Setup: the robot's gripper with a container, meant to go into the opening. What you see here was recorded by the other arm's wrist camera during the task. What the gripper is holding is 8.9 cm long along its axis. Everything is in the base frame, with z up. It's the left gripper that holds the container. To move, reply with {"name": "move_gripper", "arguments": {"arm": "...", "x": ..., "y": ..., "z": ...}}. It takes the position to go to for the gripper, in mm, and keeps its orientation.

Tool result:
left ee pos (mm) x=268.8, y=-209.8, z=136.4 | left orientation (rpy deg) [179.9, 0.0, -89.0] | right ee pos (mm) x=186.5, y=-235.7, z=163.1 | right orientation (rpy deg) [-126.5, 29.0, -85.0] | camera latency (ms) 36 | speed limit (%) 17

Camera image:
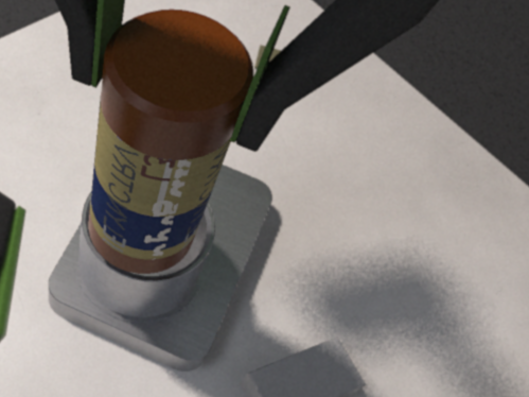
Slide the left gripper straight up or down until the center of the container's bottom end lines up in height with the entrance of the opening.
{"name": "move_gripper", "arguments": {"arm": "left", "x": 268.8, "y": -209.8, "z": 125.9}}
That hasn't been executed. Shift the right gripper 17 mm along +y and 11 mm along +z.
{"name": "move_gripper", "arguments": {"arm": "right", "x": 186.5, "y": -218.7, "z": 174.1}}
